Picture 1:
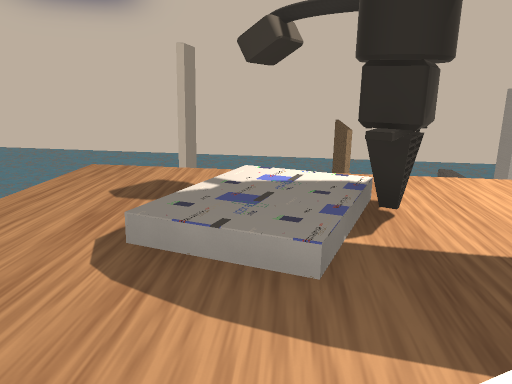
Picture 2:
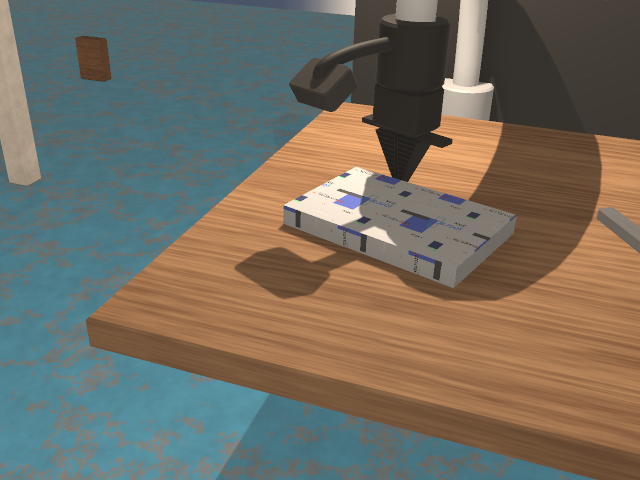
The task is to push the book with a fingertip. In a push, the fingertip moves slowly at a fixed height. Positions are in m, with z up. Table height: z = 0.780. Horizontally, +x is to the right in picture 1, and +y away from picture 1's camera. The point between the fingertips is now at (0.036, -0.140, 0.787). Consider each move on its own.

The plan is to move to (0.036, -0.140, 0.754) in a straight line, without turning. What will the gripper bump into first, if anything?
The table

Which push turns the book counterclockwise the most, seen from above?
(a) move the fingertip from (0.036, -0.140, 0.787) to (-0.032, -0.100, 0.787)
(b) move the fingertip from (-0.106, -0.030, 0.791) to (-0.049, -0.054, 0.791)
(a)

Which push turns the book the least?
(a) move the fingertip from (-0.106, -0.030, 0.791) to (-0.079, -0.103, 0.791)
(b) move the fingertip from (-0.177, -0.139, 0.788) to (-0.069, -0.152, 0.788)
(b)

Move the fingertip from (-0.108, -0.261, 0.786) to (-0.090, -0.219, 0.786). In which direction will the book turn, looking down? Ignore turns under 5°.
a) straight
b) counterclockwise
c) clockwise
a

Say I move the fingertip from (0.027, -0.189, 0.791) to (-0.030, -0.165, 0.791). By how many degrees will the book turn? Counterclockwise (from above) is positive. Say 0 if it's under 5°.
0

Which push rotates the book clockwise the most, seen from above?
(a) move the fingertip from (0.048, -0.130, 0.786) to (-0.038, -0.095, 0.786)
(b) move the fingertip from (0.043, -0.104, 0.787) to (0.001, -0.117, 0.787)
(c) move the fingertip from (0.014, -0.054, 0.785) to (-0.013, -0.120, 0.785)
(c)

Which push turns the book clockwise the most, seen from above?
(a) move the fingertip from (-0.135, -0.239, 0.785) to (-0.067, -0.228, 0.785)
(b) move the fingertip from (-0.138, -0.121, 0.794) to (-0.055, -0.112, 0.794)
(b)
